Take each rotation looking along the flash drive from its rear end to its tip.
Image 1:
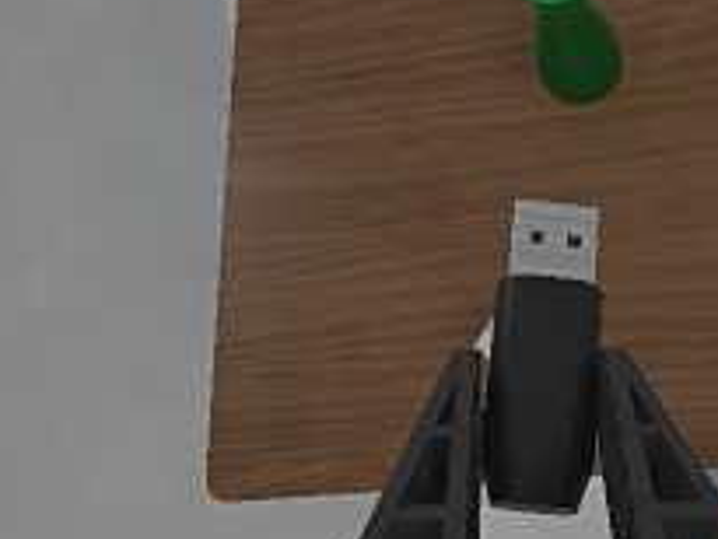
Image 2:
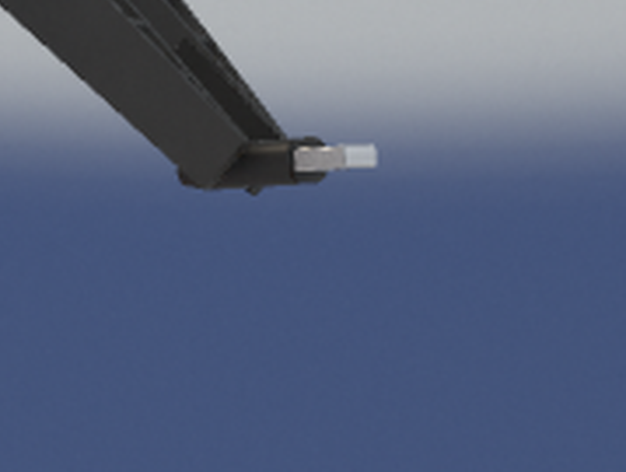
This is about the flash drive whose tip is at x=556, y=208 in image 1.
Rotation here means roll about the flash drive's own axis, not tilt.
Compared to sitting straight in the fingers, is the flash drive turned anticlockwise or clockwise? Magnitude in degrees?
Clockwise, 5°
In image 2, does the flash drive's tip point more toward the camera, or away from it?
Toward
